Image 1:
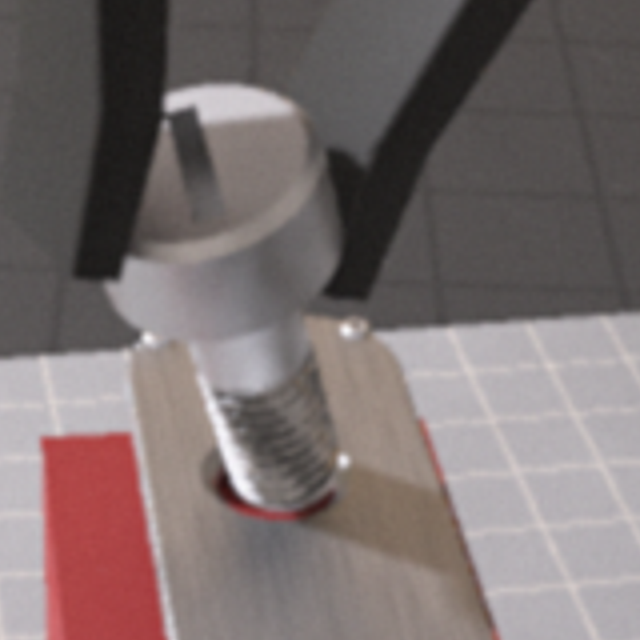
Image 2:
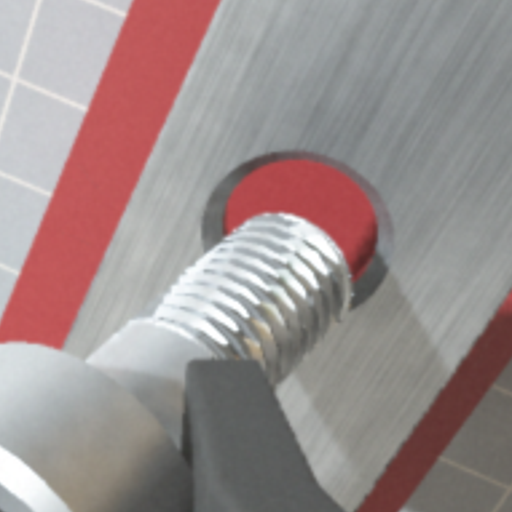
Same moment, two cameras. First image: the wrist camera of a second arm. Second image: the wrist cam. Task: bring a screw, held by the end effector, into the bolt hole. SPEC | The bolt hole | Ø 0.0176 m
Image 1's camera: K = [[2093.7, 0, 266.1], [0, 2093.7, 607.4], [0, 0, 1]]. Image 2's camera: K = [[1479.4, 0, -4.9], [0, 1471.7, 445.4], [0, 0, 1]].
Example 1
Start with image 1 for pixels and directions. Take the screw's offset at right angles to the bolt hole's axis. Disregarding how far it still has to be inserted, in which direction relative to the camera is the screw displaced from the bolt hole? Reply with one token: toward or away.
toward
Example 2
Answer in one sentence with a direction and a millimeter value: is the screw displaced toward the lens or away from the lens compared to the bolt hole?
It is displaced 2 mm toward the lens.
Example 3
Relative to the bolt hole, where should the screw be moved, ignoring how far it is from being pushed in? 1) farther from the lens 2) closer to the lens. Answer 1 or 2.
1
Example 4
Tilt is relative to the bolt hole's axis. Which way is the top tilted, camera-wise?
Toward the camera.
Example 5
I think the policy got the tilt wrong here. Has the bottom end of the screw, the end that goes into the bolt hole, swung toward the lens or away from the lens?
away
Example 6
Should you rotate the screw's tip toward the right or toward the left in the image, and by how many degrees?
Toward the left, 13.6°
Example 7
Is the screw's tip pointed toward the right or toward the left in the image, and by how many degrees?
Toward the right, 13.6°
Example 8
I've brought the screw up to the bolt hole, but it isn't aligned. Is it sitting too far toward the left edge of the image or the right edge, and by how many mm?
The right edge, 2 mm
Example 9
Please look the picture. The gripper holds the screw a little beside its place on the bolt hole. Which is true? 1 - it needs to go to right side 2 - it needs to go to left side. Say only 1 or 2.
2
